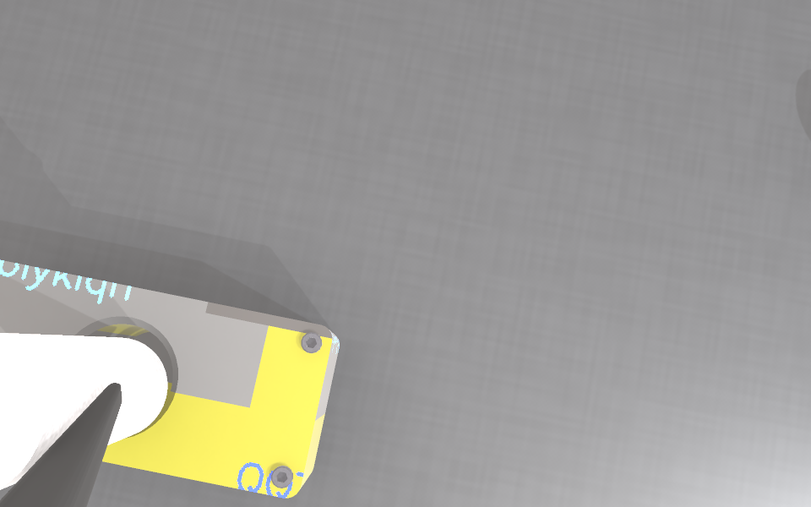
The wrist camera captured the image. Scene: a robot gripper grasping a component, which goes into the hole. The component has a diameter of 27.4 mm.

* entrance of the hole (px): (116, 377)
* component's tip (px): (116, 387)
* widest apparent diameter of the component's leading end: 104 px
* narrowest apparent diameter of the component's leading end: 98 px
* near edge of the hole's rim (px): (170, 375)
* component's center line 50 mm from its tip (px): (44, 400)
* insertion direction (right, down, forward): [-0.04, 0.16, 0.99]
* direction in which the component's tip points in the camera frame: [-0.08, 0.12, 0.99]
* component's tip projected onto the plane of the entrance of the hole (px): (119, 387)
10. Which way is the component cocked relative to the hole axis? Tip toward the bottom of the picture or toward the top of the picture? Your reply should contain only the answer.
up
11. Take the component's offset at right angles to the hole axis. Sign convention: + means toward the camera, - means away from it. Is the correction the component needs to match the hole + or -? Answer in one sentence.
The correction is -.
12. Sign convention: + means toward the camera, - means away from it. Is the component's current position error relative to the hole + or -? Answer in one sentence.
The error is +.
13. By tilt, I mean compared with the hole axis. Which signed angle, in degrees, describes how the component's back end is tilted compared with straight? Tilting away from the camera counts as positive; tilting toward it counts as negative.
-2°
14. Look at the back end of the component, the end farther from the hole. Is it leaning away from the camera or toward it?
Toward it
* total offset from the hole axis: 2.9 mm
